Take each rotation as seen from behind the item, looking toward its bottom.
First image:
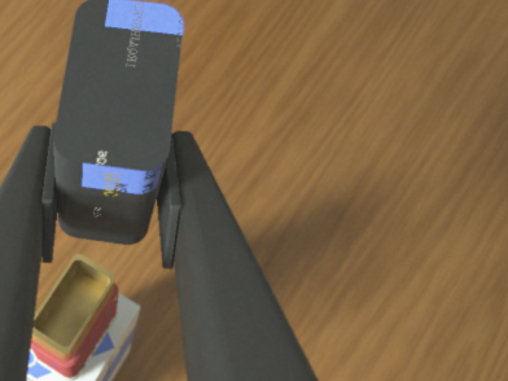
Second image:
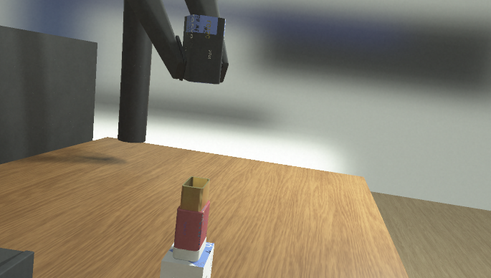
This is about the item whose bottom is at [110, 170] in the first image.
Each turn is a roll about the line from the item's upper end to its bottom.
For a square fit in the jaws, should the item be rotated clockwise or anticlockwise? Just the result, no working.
anticlockwise
